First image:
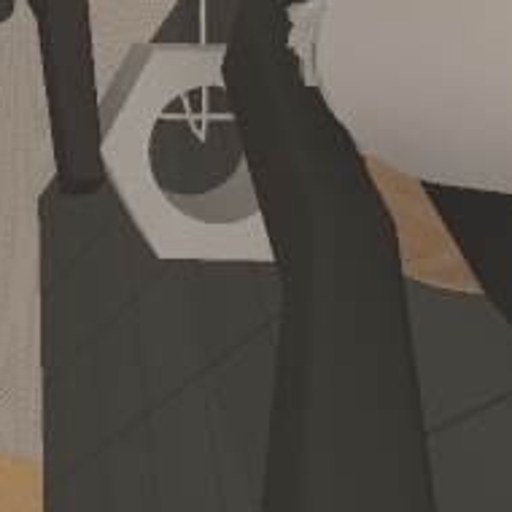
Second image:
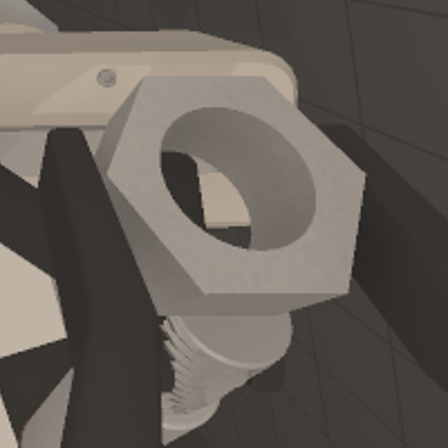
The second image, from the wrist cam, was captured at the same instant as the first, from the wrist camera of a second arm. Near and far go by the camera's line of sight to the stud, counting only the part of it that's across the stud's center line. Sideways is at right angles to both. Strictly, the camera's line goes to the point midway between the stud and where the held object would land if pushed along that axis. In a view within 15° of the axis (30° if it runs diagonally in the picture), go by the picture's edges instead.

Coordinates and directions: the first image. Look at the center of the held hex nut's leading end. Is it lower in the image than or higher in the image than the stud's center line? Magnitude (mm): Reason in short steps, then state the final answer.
Leading end at (216, 154), stud at (288, 79)
Gap along the axis ≈ 9.0 mm
Pushed straight on, it lands at (243, 157)
Its miss has a component of 79.0 px toward the bottom of the picture
Scale that way ≈ 8.98 px/mm
Offset = 79.0 / 8.98 = 8.8 mm
Answer: 8.8 mm lower
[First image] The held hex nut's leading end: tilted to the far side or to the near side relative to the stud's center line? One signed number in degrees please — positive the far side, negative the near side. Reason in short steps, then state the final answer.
Leading end at (216, 154)
10 mm back along its center line: (193, 138)
If it were straight, that would be at (191, 150)
The difference has a component of 2.4 px to the far side
At about 7.17 px/mm, that's 2.4 / 7.17 = 0.3 mm
Its tail end leans asin(0.3 / 10) = 2° that way, so its leading end points to the near side
Answer: -2
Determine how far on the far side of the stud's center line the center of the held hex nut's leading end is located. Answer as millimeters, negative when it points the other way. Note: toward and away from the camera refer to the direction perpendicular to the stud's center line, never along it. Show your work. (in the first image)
The first image: leading end at (216, 154), stud at (288, 79)
The second image: leading end at (183, 211), stud at (229, 304)
Let g be the gap along the axis, d the offset away from the first image's camera, and s the offset downward in the first image
s ≈ 8.8 mm
In the first image it looks 10.3 mm out along the axis: 0.4 g - 0.91 d + 0.1 s = 10.3
In the second image it looks 4.4 mm out along the axis: 0.54 g + 0.71 d + 0.46 s = 4.4
Solving: g = 9.0 mm, d = -6.4 mm
Answer: -6.4
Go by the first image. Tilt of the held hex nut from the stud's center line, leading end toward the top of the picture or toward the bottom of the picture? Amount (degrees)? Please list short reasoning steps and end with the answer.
Leading end at (216, 154)
10 mm back along its center line: (193, 138)
If it were straight, that would be at (191, 150)
The difference has a component of 12.0 px toward the top of the picture
At about 7.58 px/mm, that's 12.0 / 7.58 = 1.6 mm
Its tail end leans asin(1.6 / 10) = 9° that way, so its leading end points toward the bottom of the picture
Answer: 9° down
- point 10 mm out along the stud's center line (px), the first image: (255, 82)
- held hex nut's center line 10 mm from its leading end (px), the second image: (221, 185)
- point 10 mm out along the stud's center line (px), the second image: (263, 275)
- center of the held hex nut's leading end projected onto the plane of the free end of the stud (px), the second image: (161, 241)
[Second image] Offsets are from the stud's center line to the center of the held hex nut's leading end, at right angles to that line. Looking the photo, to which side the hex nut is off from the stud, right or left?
Left
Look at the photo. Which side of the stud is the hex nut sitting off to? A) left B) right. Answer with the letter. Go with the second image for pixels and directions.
A
